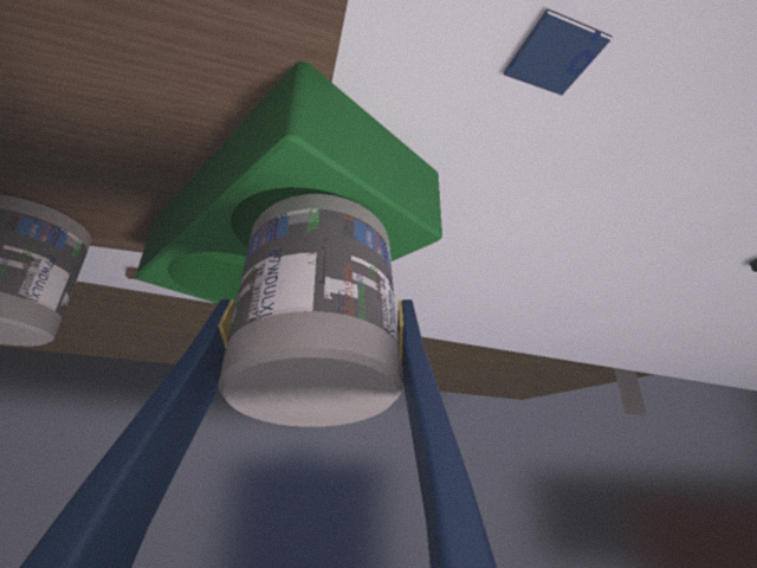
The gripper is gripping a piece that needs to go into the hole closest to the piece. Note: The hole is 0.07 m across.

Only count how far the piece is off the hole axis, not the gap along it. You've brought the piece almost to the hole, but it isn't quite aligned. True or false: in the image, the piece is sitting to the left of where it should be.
False
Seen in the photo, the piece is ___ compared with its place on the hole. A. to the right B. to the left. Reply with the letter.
A
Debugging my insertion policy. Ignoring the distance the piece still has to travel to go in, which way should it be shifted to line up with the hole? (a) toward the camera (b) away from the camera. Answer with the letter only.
b
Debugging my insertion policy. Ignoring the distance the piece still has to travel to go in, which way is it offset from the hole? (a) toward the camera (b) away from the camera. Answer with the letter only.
a
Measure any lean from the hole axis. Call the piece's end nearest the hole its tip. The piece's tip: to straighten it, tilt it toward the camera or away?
Toward, by 14°.
